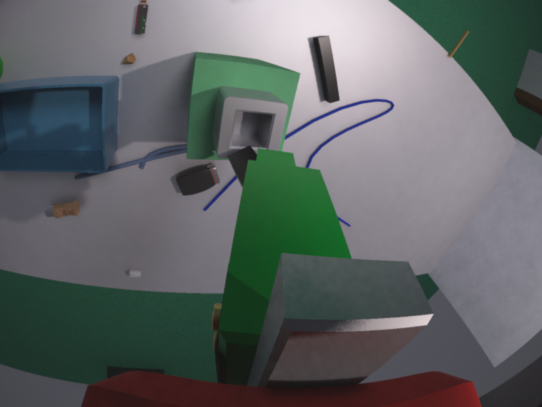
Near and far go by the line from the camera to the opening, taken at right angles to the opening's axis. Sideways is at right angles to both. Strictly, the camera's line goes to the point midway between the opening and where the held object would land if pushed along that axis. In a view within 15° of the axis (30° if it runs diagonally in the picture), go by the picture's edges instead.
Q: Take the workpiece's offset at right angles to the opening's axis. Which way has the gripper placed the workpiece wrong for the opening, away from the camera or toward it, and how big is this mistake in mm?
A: Away from the camera, 13.0 mm.
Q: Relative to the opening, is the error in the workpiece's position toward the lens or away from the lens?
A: Away from the lens
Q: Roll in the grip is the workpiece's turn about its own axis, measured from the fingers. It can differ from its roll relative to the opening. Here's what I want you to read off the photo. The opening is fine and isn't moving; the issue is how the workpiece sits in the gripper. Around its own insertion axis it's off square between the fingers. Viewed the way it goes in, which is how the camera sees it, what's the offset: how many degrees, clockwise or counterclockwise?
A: 26 degrees counterclockwise
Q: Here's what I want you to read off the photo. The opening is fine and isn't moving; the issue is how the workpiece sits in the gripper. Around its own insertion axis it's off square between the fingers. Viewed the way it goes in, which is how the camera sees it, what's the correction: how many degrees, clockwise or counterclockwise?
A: 26 degrees clockwise
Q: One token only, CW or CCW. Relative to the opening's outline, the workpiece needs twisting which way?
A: CW
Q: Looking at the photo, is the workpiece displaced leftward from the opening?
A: Yes
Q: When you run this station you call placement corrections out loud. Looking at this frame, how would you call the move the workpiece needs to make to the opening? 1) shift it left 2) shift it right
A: 2
